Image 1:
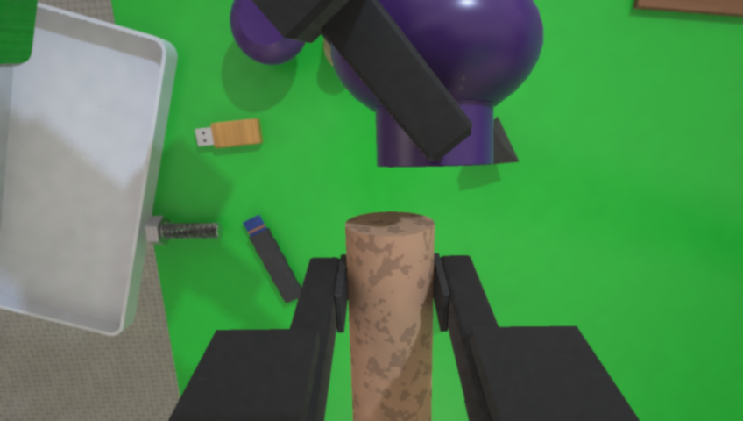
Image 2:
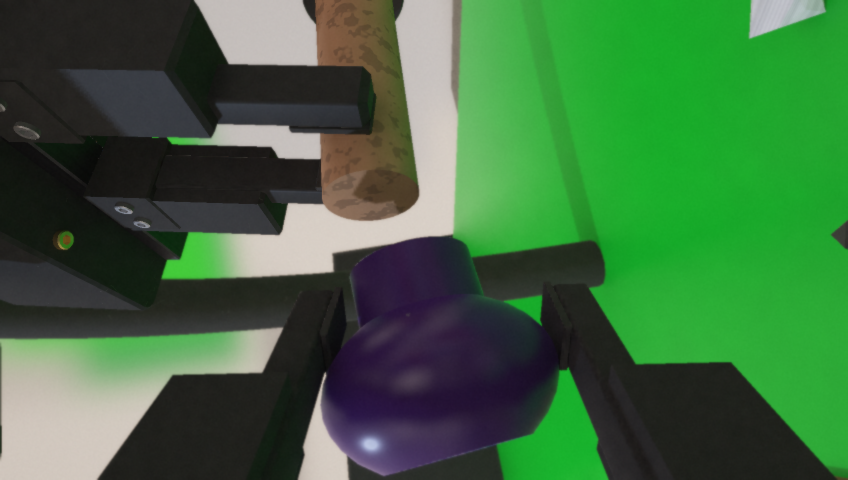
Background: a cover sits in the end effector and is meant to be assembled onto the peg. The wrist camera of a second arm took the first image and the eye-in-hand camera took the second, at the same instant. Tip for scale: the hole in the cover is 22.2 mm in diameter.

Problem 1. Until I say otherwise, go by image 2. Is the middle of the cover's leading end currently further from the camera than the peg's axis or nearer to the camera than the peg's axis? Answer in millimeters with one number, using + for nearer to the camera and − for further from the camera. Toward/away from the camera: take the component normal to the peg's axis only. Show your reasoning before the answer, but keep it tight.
Image 2: leading end at [409, 265], peg at [371, 197]
Image 1: leading end at [433, 165], peg at [389, 222]
Let g be the gap along the axis, d the offset away from image 2's camera, and s the offset to the right in image 2
s ≈ 6.8 mm
In image 2 it looks 16.0 mm out along the axis: 0.85 g + 0.52 d - 0.02 s = 16.0
In image 1 it looks 10.8 mm across the axis (right is positive): 1.0 d + 0.02 s = 10.8
Solving: g = 12.5 mm, d = 10.7 mm
Answer: -10.7
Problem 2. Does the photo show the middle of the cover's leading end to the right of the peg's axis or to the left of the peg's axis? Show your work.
Leading end at [409, 265], peg at [371, 197]
Gap along the axis ≈ 12.3 mm
Pushed straight on, it lands at [404, 218]
Its miss has a component of 30.0 px to the right
Scale that way ≈ 4.42 px/mm
Offset = 30.0 / 4.42 = 6.8 mm
Answer: right
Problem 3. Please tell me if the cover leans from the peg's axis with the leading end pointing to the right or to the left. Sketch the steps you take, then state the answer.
Leading end at [409, 265]
30 mm back along its center line: [445, 400]
If it were straight, that would be at [426, 404]
The difference has a component of 18.4 px to the right
At about 5.04 px/mm, that's 18.4 / 5.04 = 3.7 mm
Its tail end leans asin(3.7 / 30) = 7° that way, so its leading end points to the left
Answer: left
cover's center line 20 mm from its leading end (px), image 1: [433, 79]
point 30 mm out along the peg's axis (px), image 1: [387, 89]
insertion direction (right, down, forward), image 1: [0.02, 0.97, 0.25]
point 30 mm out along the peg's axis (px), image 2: [383, 334]
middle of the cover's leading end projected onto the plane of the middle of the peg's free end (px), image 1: [432, 214]
